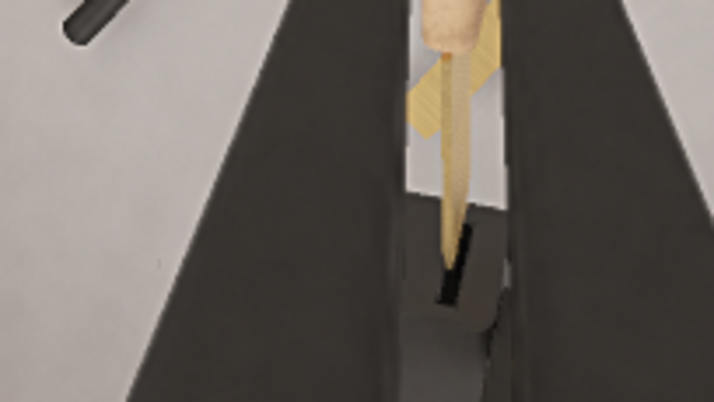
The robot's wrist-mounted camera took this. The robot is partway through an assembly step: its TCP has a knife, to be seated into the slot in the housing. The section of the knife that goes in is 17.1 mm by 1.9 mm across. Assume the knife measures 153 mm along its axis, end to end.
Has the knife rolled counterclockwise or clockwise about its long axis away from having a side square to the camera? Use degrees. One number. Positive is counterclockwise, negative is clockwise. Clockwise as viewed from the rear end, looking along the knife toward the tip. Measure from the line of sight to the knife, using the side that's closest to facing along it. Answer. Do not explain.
-12
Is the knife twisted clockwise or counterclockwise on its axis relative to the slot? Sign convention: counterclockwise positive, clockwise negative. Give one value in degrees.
0
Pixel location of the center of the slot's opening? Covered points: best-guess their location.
(456, 261)
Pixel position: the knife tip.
(457, 237)
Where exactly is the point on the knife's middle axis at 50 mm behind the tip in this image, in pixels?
(456, 81)
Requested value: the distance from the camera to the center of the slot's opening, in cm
29.1 cm
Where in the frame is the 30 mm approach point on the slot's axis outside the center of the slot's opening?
(455, 175)
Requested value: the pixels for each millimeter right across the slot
4.8
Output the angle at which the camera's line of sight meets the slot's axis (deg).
31 deg
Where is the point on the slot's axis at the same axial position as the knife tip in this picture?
(456, 240)
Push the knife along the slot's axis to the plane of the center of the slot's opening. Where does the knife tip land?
(457, 258)
